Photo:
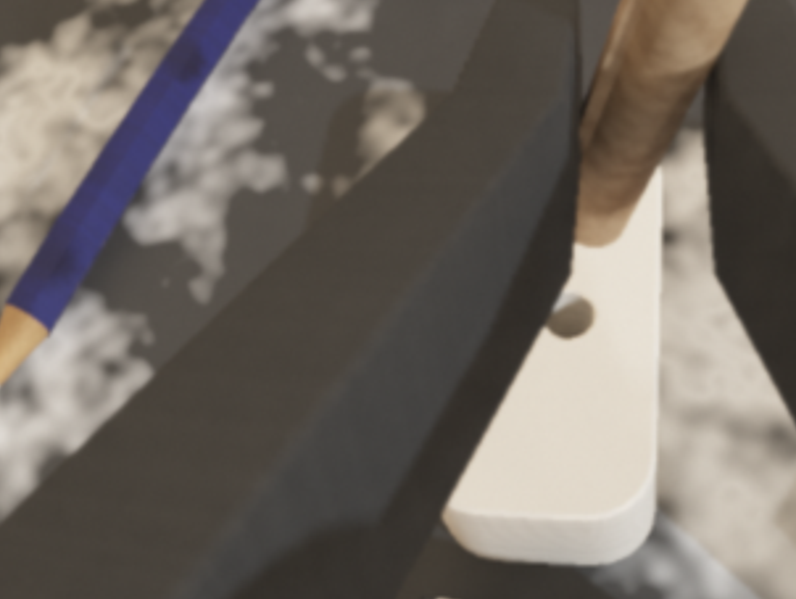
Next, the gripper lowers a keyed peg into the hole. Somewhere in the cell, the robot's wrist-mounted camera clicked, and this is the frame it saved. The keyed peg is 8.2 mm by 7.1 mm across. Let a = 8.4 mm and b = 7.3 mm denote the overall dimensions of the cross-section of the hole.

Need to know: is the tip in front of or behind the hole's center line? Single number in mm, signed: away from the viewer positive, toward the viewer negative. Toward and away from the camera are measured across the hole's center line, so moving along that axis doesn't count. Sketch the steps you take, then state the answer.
Tip at [591, 217], hole at [568, 314]
Gap along the axis ≈ 44.9 mm
Pushed straight in, it lands at [604, 392]
Its miss has a component of 81.2 px toward the viewer
Scale that way ≈ 6.53 px/mm
Offset = 81.2 / 6.53 = 12.4 mm
Answer: -12.4
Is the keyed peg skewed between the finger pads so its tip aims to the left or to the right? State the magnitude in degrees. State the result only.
13° left
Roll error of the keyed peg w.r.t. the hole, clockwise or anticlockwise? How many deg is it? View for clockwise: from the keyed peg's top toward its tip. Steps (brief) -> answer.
Across its tip, its midline runs from [555, 213] to [627, 221]
Matched to the hole, that would run from [555, 212] to [627, 222]
So it's rolled about 1° anticlockwise
Answer: 1° anticlockwise
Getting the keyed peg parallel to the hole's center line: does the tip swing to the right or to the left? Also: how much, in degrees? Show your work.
Tip at [591, 217]
30 mm back along its center line: [662, 63]
If it were straight, that would be at [578, 17]
The difference has a component of 78.2 px to the right
At about 12.63 px/mm, that's 78.2 / 12.63 = 6.2 mm
Its top leans asin(6.2 / 30) = 12° that way, so its tip points to the left
Answer: 12° right
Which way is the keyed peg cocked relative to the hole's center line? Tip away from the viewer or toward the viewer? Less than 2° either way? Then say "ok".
away
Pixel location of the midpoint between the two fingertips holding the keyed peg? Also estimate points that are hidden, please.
[643, 59]
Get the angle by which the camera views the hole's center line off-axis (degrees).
27
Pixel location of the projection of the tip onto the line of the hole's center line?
[545, 122]
